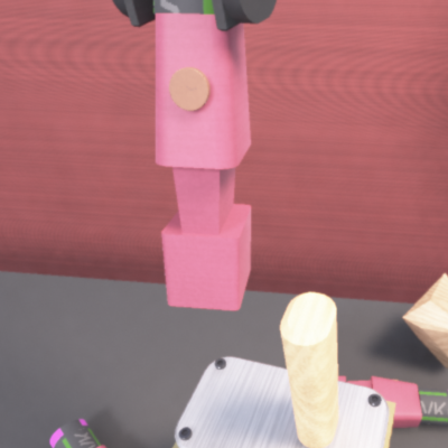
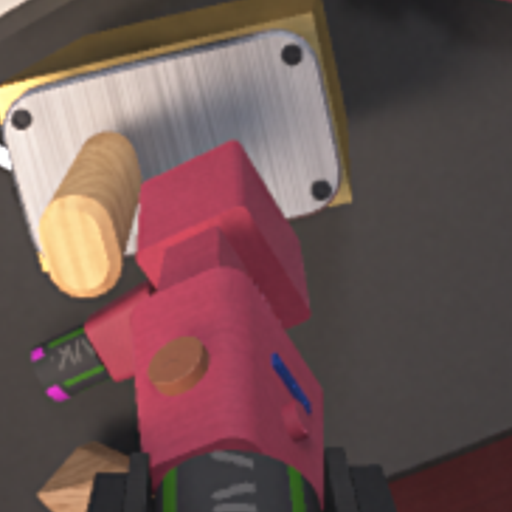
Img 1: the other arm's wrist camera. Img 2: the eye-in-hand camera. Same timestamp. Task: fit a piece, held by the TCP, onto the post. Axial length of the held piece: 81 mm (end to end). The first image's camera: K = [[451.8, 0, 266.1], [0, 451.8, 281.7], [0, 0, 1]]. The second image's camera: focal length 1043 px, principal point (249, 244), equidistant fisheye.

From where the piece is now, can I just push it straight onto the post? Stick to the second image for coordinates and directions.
Not yet. Swing the piece's rear end 5° left and 17° towards the camera, pivoting on its leading end. Turn it 15° clockwise, as seen from its rear end. Move the piece 21 mm left and 12 mm away from the camera. Then push it straight on.

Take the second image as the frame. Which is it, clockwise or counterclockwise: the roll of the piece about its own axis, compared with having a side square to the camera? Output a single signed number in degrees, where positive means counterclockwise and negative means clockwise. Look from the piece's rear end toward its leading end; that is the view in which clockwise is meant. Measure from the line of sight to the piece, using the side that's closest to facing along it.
26

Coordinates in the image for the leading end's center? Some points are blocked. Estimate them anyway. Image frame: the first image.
(212, 286)

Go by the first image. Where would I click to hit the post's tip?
(307, 312)

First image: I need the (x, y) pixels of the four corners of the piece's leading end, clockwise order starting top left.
(189, 264), (250, 268), (239, 311), (166, 306)

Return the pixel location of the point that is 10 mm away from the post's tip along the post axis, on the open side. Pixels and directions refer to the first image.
(305, 284)

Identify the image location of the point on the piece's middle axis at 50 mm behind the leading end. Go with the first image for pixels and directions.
(204, 69)

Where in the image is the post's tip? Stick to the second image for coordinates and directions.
(78, 250)

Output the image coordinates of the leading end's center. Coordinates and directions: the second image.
(221, 215)

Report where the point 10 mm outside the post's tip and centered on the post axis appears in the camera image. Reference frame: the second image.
(70, 270)

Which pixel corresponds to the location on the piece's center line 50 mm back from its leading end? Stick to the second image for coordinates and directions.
(234, 452)

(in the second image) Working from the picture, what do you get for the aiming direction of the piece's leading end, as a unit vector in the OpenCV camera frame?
[-0.05, -0.57, 0.82]

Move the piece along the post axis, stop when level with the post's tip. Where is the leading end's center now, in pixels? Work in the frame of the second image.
(221, 205)

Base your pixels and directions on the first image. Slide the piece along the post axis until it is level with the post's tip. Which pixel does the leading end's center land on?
(216, 302)
